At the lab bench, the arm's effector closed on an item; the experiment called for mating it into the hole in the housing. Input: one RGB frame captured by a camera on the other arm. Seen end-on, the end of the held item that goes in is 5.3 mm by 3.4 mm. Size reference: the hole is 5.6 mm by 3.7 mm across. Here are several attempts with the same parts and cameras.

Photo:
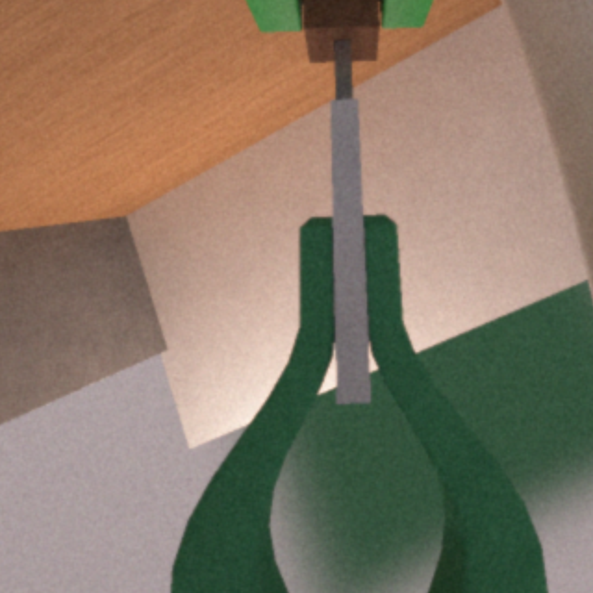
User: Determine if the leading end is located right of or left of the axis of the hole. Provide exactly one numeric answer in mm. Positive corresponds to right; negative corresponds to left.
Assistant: 0
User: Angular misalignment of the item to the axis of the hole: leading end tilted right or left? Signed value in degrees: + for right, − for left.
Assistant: 0
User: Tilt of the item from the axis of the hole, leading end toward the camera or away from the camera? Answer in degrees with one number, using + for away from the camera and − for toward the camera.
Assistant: 0
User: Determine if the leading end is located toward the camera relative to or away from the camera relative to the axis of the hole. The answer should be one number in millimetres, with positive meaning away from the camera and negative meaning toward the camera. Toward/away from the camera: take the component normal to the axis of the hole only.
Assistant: 0
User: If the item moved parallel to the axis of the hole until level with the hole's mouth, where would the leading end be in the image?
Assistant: (342,45)

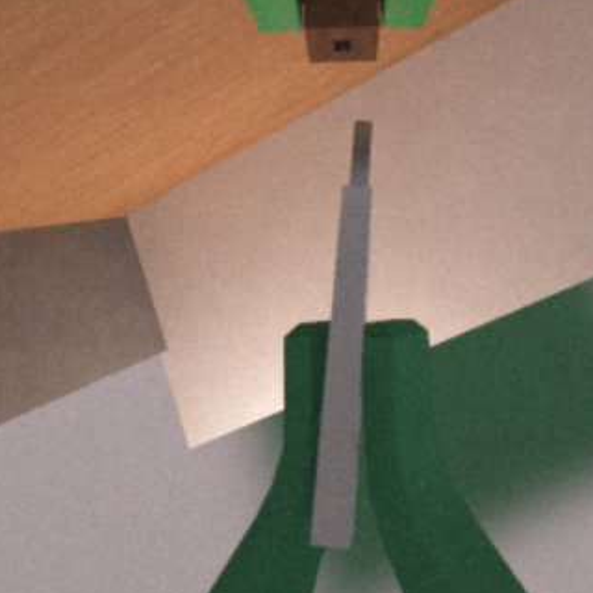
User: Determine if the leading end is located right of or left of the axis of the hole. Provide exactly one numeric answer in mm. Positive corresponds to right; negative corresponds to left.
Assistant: 4
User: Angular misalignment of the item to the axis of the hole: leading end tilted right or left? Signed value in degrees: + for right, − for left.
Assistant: 6
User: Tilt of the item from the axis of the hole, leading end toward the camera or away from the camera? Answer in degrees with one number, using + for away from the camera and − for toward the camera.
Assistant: 5
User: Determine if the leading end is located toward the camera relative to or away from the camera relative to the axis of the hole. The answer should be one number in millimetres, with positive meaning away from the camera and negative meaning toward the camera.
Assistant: 0
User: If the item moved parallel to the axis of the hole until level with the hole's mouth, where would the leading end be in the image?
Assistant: (360,44)

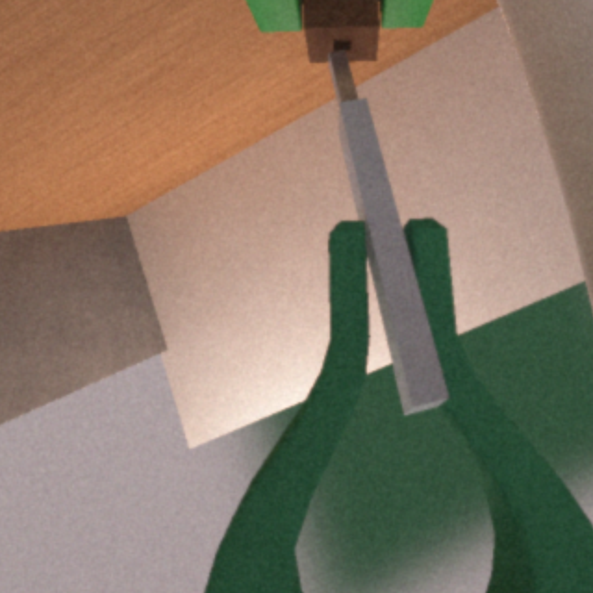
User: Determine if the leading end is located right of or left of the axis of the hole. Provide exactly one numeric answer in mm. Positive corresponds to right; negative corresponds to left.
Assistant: -1
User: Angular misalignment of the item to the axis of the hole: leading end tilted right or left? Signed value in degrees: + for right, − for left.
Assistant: -11
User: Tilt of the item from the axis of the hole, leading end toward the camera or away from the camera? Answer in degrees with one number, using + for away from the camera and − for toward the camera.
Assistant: 10
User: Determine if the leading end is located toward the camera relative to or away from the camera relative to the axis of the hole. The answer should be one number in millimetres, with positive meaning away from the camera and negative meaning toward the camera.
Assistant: 0
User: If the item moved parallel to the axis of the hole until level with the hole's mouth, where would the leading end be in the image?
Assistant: (336,46)
